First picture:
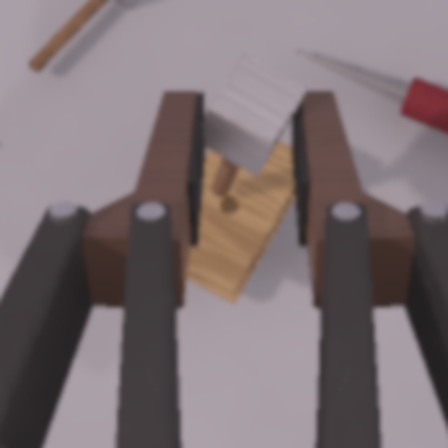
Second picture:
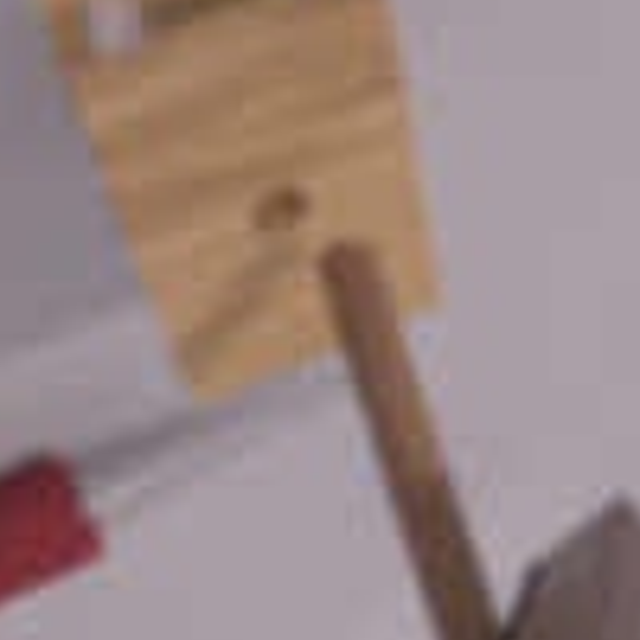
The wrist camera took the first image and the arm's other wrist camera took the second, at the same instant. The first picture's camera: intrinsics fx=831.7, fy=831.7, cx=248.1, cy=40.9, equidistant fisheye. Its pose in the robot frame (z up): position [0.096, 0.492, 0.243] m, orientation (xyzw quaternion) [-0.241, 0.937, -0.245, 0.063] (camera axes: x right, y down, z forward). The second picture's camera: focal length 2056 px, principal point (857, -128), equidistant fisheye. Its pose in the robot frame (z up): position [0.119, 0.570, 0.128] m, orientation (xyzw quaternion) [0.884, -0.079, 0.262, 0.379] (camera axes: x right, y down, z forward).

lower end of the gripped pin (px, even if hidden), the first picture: (220, 189)
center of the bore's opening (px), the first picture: (229, 204)
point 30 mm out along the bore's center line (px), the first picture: (226, 165)
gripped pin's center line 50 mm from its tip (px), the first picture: (252, 113)
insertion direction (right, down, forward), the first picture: [0.00, 0.49, 0.87]
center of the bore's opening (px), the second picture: (279, 210)
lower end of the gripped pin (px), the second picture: (343, 252)
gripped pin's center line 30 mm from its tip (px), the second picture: (451, 581)
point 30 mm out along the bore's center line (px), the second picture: (429, 501)
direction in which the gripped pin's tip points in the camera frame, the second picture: [-0.39, -0.72, 0.57]
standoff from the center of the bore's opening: 5.5 mm
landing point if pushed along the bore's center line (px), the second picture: (318, 203)
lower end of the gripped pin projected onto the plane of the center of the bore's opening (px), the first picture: (220, 195)
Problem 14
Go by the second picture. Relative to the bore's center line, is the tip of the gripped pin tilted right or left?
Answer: right
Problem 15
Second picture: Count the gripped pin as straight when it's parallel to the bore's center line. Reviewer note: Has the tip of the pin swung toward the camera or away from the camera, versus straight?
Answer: The tip has swung 3° toward the camera.
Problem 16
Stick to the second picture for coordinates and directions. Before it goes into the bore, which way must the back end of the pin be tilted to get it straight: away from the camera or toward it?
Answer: The back end must be tilted 3° toward the camera.
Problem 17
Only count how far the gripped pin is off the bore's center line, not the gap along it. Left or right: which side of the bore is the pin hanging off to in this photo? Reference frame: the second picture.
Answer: right
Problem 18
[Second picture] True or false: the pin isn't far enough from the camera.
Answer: False
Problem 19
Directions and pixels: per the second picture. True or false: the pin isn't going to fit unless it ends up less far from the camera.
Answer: True
